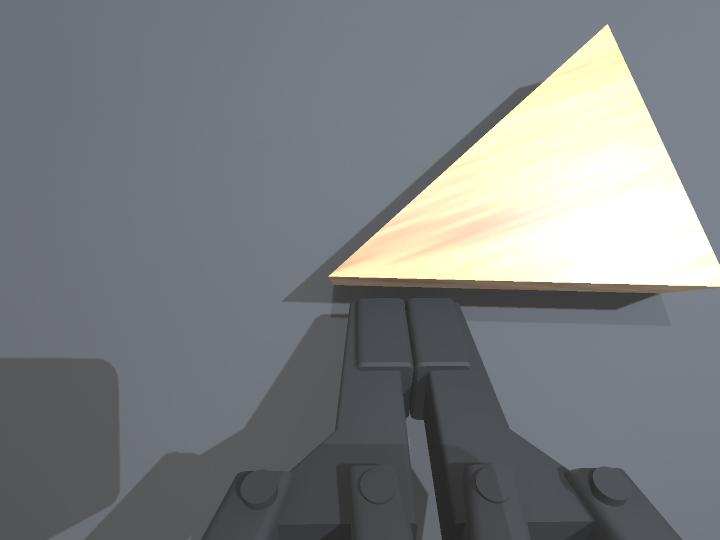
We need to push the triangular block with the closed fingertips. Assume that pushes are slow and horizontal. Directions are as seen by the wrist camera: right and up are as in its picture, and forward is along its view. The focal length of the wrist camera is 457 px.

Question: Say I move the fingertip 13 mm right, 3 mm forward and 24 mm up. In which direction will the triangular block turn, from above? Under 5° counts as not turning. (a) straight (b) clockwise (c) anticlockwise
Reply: b

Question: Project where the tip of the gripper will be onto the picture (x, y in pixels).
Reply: (461, 213)

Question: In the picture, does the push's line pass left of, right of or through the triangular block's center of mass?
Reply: Left of it

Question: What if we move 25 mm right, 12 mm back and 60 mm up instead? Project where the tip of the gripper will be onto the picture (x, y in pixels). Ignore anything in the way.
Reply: (545, 9)
